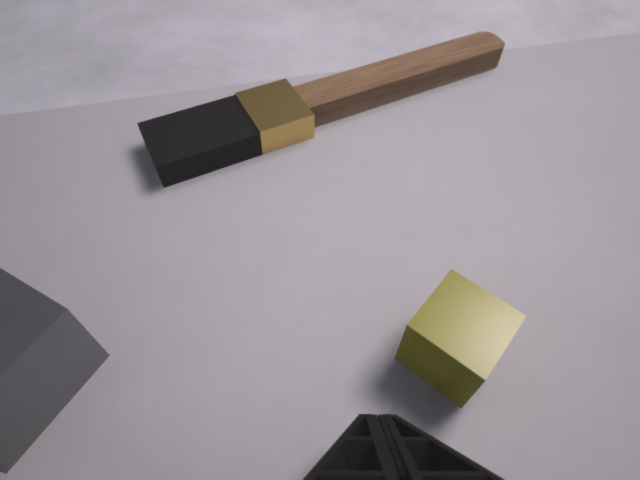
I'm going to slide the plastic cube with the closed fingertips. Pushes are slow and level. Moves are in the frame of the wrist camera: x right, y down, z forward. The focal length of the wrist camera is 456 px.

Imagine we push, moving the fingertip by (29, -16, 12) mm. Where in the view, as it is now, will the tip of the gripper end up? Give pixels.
(470, 364)

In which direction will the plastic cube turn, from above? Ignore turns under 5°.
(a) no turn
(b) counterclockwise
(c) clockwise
b

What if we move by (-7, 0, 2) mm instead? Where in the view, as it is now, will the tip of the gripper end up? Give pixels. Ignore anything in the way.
(349, 433)

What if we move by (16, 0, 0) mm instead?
(436, 435)

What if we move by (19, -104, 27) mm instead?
(425, 79)
